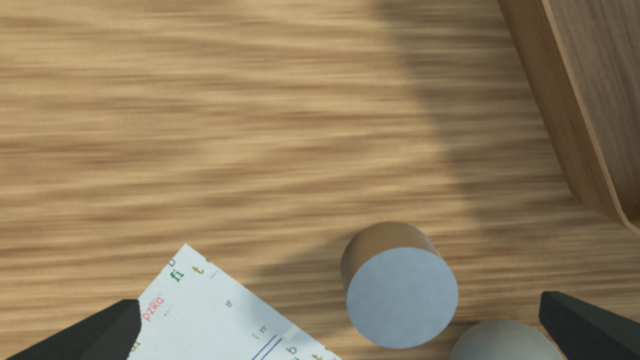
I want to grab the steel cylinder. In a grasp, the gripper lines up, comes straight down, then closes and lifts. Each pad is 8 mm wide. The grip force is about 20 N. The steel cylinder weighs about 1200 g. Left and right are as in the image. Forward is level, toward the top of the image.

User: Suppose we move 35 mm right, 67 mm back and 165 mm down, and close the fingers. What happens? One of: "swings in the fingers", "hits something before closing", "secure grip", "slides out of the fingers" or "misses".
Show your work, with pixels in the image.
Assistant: Open fingertips: (294, 265) and (449, 263)
Their height above the table: 9 mm
Way in: clear.
The fingers overlap it by 34 mm from their tips.
Width at the pads: 66 mm
Once gripped, the pads press on it head-on.
Weight: about 1200 g
Center of mass: (395, 282), 7 mm horizontally from the middle of where it's gripped
The pads can hold that.
Answer: secure grip

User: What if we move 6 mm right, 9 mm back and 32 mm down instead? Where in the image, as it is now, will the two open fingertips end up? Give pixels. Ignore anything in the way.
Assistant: (195, 284) and (502, 278)

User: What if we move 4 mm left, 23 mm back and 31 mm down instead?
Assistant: (169, 324) and (473, 318)
